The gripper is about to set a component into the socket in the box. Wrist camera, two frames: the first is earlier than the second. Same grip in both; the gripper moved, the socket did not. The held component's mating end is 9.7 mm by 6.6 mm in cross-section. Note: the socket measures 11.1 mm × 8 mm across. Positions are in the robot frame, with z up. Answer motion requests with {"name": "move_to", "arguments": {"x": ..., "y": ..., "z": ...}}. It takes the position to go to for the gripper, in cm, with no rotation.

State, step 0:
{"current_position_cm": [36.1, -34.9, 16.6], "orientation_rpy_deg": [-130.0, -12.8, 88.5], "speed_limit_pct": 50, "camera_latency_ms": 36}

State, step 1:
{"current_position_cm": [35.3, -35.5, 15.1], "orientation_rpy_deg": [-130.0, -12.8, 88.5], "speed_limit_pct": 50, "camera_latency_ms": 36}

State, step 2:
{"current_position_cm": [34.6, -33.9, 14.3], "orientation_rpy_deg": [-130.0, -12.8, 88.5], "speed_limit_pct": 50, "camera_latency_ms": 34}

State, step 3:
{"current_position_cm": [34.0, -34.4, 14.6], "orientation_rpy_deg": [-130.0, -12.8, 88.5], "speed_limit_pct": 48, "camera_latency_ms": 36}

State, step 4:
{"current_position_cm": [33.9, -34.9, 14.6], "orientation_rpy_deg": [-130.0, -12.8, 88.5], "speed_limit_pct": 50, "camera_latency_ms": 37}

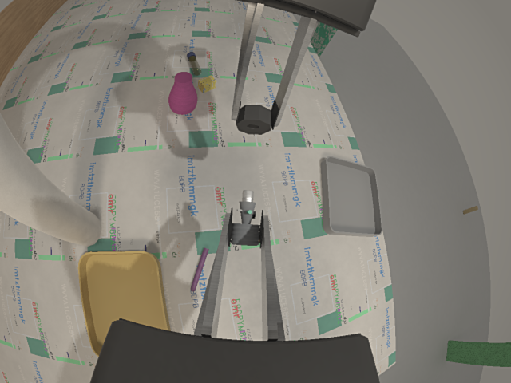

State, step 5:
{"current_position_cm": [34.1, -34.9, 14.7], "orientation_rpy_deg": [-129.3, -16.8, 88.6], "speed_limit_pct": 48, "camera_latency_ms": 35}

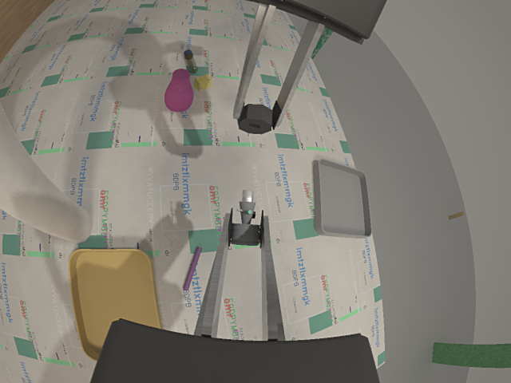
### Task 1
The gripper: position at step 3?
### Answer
[34.0, -34.4, 14.6]
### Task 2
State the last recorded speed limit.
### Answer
48%
